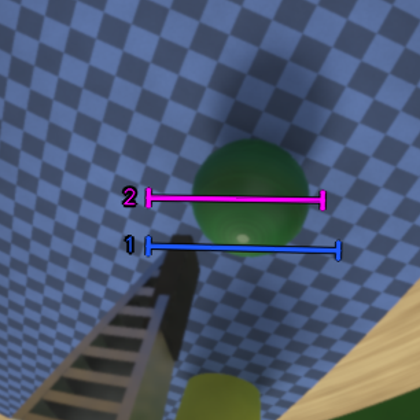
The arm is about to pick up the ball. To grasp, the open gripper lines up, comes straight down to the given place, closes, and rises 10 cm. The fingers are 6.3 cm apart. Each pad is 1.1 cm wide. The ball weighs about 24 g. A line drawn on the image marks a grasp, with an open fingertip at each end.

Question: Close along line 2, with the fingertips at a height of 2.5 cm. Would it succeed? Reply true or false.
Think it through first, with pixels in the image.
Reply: Open fingertips: (148, 197) and (322, 200)
Way in: clear.
The fingers overlap it by 1.7 cm from their tips.
Width at the pads: 4.0 cm
Once gripped, the pads press on it about 10° from head-on.
Weight: about 24 g
Center of mass: (250, 197), 0.2 cm horizontally from the middle of where it's gripped
The pads can hold that.
Answer: true
